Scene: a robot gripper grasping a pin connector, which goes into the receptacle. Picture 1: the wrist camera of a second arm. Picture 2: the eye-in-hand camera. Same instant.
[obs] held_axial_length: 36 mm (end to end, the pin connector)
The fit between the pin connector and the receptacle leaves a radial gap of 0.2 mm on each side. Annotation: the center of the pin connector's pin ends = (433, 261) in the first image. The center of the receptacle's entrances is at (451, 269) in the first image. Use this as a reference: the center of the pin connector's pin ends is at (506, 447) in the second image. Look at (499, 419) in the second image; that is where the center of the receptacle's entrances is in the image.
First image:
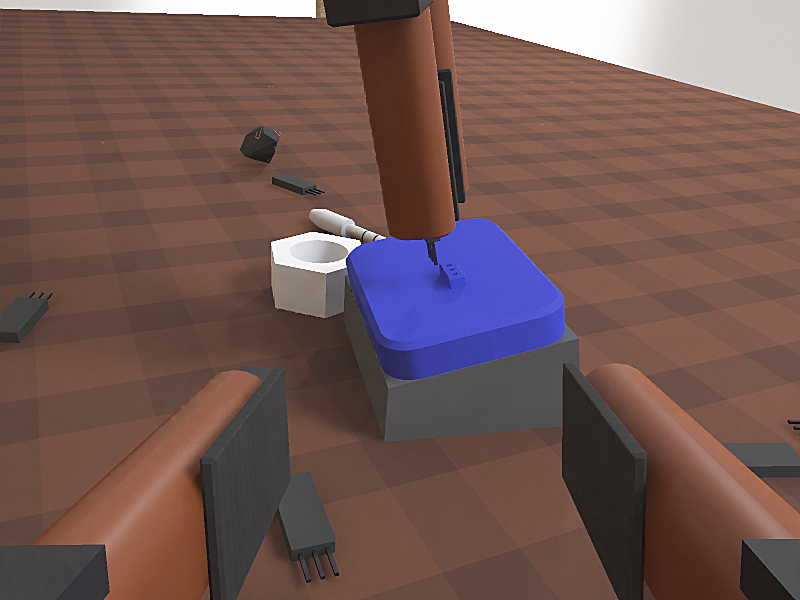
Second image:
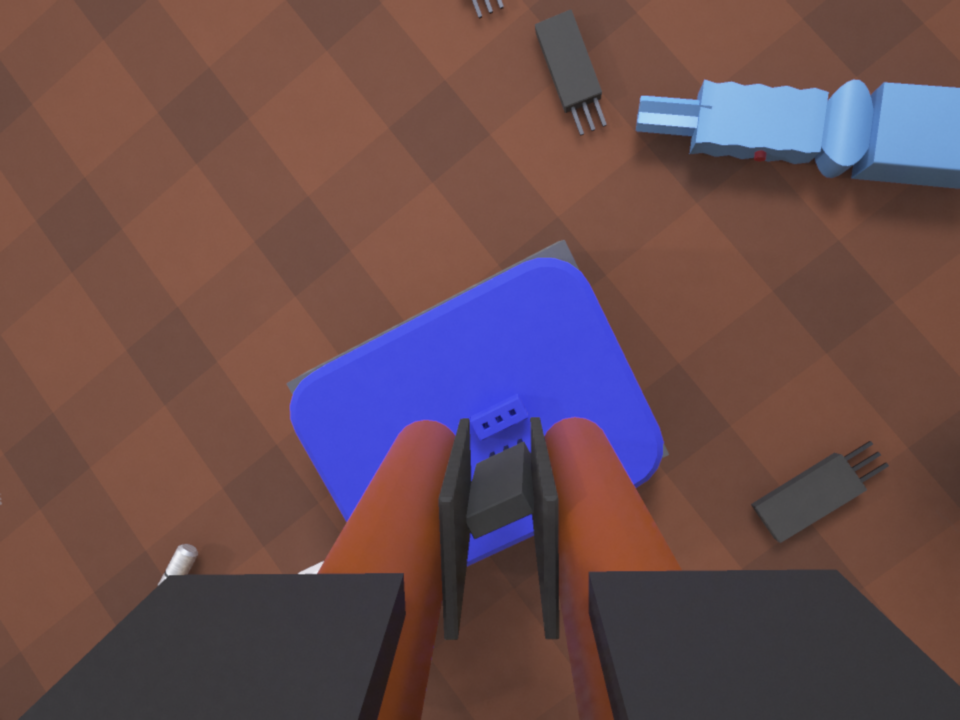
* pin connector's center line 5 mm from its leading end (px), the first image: (431, 247)
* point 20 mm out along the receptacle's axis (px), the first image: (444, 214)
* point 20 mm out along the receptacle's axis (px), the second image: (498, 444)
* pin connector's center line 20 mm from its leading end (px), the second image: (502, 480)
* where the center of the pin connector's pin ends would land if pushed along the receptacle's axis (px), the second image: (506, 442)
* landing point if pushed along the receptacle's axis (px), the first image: (434, 272)
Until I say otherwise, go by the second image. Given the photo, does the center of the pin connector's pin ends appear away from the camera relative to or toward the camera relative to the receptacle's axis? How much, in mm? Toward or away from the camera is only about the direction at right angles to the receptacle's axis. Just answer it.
5.4 mm away
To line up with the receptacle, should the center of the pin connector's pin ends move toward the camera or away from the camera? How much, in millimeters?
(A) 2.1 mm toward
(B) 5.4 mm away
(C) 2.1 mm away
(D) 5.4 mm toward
D
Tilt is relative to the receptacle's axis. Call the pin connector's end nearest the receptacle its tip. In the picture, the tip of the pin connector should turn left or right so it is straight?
left
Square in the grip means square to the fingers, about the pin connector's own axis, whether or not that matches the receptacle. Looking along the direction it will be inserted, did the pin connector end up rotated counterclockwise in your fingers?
Yes
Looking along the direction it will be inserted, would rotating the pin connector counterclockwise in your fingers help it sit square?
No
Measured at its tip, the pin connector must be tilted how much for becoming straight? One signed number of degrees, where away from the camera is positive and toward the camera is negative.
+2°
